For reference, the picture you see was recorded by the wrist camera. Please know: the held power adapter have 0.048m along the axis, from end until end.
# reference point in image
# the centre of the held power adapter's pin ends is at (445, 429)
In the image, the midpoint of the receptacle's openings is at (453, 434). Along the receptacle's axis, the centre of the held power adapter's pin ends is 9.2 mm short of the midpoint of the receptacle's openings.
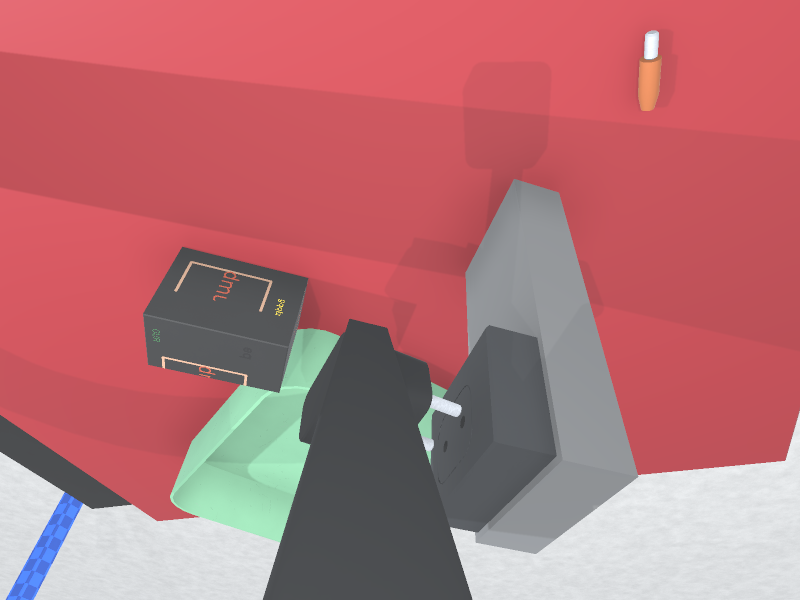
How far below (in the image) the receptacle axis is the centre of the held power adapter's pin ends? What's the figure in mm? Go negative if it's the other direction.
-1.3

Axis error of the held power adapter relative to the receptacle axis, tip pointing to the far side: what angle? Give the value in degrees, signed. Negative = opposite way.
10

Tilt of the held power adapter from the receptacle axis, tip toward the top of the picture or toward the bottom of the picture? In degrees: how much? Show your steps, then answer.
Tip at (445, 429)
30 mm back along its center line: (369, 402)
If it were straight, that would be at (363, 410)
The difference has a component of 9.2 px toward the top of the picture
At about 2.97 px/mm, that's 9.2 / 2.97 = 3.1 mm
Its back end leans asin(3.1 / 30) = 6° that way, so its tip points toward the bottom of the picture
Final answer: down, 6°

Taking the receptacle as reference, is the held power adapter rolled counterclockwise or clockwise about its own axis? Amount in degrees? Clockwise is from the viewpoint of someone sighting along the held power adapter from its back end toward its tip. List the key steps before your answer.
Across its tip, its midline runs from (429, 449) to (462, 407)
Matched to the receptacle, that would run from (428, 443) to (463, 413)
So it's rolled about 13° counterclockwise
Final answer: counterclockwise, 13°

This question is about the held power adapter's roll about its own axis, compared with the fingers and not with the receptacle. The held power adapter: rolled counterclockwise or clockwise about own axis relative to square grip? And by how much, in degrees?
clockwise, 4°

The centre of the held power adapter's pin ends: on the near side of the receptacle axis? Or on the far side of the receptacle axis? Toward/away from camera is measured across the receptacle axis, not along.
near side

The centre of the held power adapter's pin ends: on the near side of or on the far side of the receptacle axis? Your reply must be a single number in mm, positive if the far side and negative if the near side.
-17.8
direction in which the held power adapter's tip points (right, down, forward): [0.88, 0.37, 0.29]
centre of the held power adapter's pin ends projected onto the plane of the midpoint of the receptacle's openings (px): (469, 434)
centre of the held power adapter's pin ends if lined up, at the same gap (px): (431, 429)
